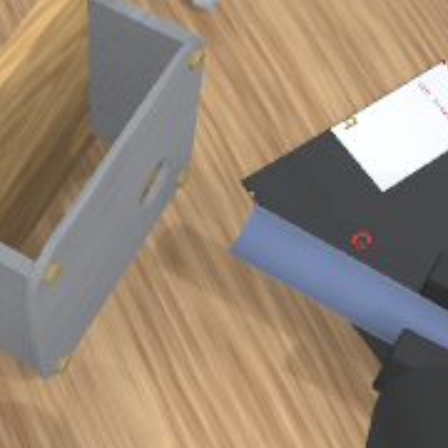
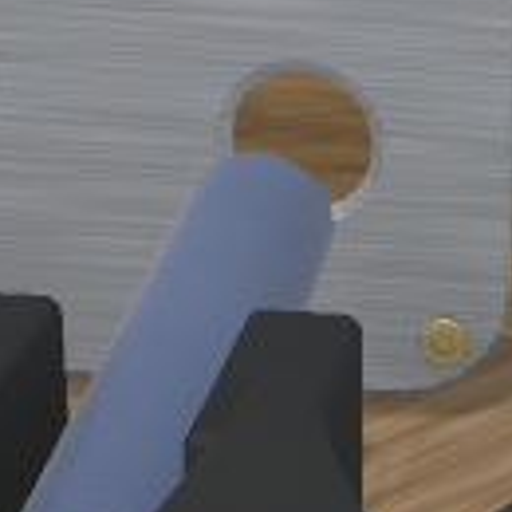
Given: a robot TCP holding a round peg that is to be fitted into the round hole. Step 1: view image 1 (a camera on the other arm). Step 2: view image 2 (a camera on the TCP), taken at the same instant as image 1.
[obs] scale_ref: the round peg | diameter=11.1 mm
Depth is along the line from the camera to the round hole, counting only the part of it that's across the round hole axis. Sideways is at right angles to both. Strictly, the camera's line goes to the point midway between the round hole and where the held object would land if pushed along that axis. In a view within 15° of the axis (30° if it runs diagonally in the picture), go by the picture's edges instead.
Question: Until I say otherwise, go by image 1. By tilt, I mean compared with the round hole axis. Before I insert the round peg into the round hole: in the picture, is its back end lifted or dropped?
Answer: Dropped
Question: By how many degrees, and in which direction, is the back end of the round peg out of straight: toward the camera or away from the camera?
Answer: 3.0°, away from the camera
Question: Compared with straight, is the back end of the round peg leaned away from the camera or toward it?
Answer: Away from the camera
